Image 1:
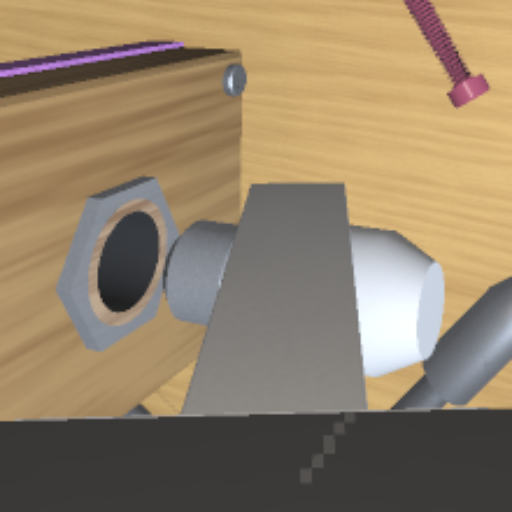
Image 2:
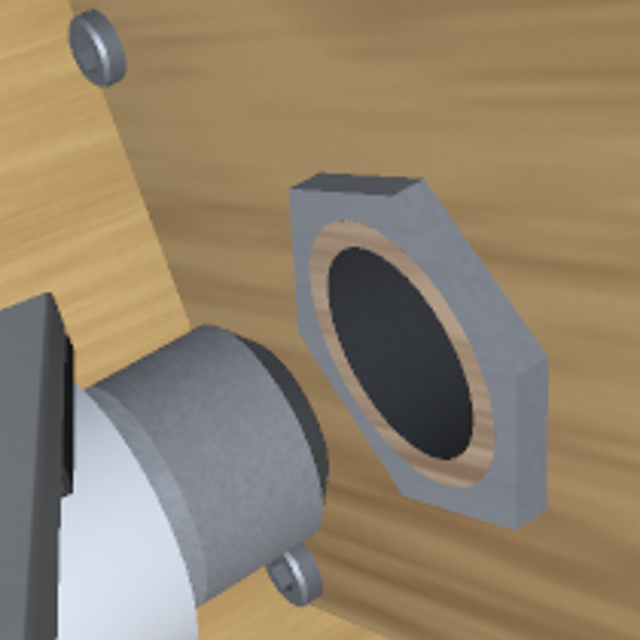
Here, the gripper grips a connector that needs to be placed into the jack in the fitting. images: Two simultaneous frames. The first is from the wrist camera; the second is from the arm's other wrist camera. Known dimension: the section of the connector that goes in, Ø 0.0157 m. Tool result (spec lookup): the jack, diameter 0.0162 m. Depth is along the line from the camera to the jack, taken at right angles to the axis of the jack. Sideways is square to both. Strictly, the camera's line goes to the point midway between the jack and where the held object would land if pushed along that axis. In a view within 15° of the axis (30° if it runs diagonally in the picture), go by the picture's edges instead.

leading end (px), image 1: [182, 267]
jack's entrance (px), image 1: [130, 260]
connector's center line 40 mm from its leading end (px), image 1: [412, 306]
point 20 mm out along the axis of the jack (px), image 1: [233, 279]
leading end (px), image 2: [280, 414]
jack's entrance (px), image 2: [397, 352]
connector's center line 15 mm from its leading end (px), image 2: [96, 522]
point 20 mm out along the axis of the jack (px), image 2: [164, 490]
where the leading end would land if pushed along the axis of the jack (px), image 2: [389, 350]
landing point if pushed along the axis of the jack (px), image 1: [134, 259]

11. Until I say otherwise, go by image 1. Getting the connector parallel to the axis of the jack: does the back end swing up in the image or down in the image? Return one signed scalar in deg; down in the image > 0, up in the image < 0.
0

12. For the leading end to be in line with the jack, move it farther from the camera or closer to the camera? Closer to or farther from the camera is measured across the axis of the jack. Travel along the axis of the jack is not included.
closer

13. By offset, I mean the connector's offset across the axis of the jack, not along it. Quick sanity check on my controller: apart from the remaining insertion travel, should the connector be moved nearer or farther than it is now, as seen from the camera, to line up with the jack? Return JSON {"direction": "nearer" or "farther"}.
{"direction": "nearer"}
